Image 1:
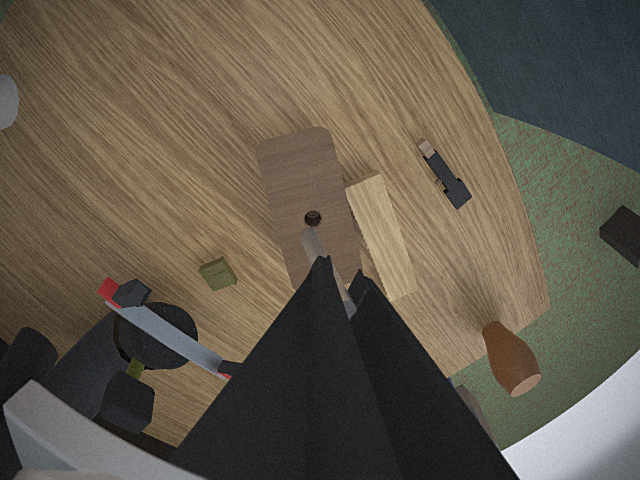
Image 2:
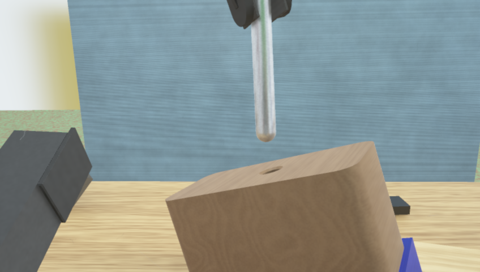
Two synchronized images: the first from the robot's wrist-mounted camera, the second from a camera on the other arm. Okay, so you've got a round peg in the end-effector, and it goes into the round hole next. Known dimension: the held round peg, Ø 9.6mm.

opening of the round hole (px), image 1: (312, 218)
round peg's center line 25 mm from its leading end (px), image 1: (314, 249)
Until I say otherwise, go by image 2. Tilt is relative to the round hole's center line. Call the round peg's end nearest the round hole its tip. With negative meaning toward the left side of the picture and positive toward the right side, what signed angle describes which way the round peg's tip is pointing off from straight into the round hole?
-15°
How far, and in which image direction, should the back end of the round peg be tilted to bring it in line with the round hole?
15° to the left
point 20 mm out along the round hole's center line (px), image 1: (312, 224)
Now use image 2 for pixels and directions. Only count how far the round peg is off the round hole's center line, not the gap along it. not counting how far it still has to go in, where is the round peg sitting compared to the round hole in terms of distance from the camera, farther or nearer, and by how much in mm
nearer, 6 mm
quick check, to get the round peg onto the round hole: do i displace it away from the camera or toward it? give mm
away from the camera, 6 mm
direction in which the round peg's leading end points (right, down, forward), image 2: [0.05, 1.00, 0.07]
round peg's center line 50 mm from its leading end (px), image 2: (261, 33)
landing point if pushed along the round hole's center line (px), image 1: (307, 227)
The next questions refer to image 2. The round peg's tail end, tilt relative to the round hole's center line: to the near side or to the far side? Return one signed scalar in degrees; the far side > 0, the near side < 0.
1
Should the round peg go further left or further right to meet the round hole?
left
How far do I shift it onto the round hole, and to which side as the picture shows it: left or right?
2 mm to the left
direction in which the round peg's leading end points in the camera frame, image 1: [-0.20, -0.38, 0.90]
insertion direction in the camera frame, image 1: [-0.02, -0.22, 0.98]
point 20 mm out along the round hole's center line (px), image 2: (258, 131)
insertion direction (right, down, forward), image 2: [0.30, 0.95, 0.07]
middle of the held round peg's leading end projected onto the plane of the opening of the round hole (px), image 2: (275, 171)
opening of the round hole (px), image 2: (271, 170)
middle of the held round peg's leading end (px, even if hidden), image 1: (306, 232)
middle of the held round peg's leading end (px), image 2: (266, 141)
